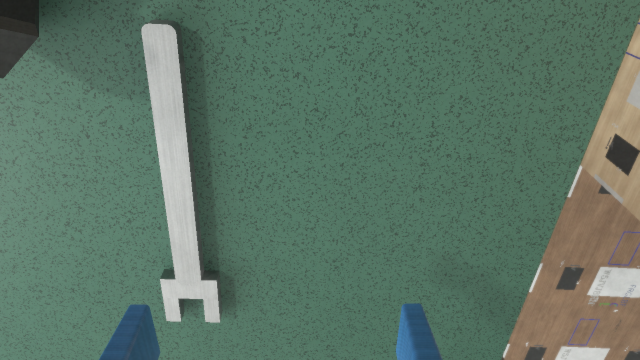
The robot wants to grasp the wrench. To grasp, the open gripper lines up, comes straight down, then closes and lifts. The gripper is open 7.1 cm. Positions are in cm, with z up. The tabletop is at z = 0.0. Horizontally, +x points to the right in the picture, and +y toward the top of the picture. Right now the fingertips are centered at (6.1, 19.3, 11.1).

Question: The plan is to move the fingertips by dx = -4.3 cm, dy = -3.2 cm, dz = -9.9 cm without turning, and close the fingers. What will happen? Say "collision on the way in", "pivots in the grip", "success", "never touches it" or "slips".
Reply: never touches it

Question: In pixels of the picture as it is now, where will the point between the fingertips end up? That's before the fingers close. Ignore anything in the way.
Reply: (209, 224)

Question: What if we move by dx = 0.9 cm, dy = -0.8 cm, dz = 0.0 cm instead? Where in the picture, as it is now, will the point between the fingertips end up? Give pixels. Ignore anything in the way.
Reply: (308, 347)
